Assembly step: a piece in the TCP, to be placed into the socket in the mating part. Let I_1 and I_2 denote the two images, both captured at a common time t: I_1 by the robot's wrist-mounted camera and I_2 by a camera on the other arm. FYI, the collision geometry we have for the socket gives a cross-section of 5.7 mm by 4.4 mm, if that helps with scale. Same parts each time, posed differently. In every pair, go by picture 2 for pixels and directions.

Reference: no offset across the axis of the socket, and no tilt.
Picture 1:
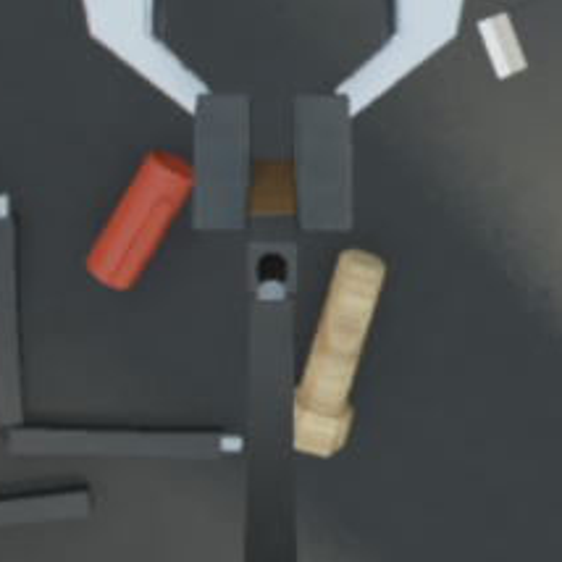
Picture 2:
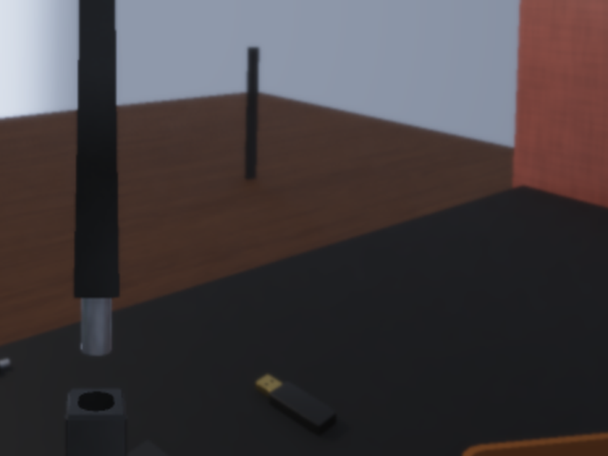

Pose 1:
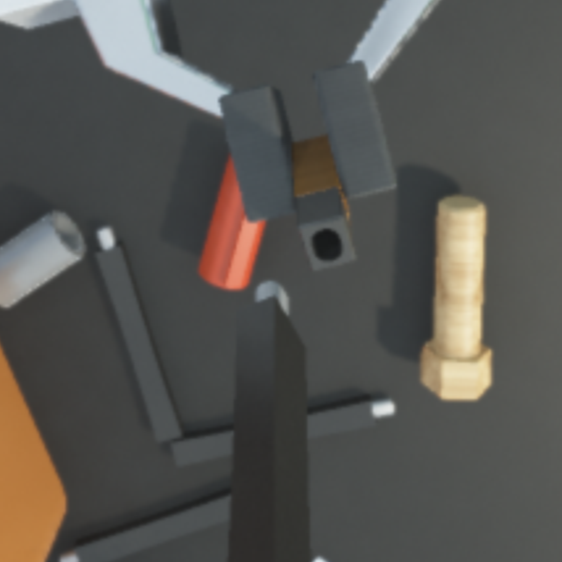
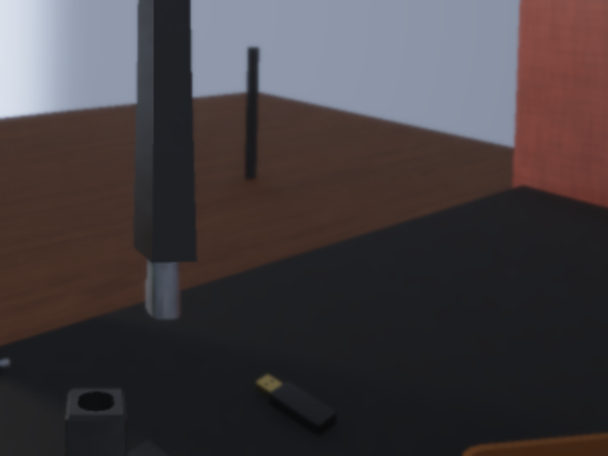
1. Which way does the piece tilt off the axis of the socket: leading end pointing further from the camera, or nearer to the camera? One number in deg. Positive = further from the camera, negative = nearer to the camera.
1
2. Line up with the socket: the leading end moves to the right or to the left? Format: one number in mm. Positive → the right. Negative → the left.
-8.2

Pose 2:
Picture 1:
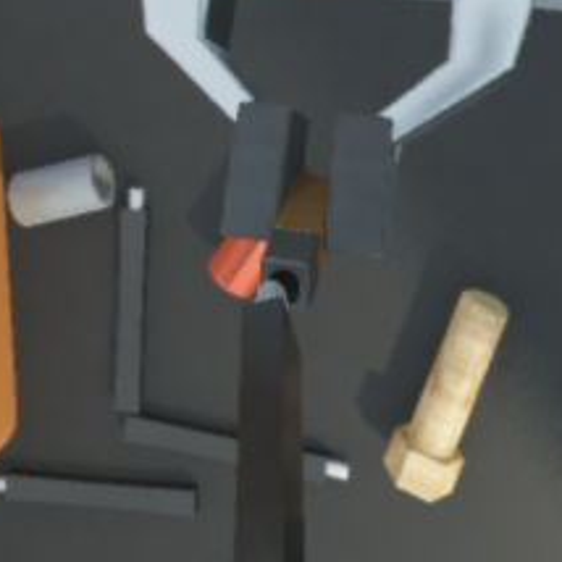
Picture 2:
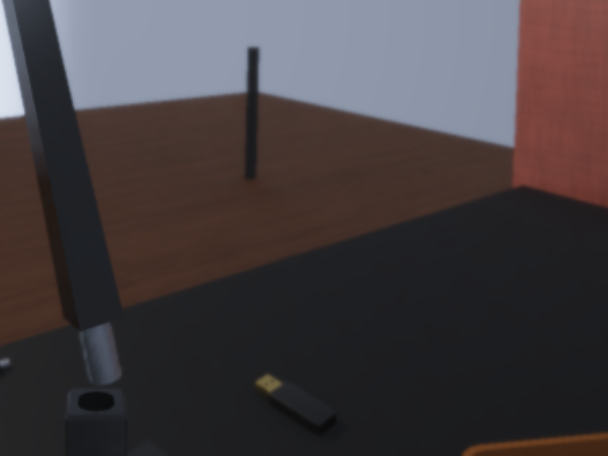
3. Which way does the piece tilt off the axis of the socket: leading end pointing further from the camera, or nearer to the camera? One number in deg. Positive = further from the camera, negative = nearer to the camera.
-1
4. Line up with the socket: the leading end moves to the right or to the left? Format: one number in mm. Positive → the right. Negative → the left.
-1.1
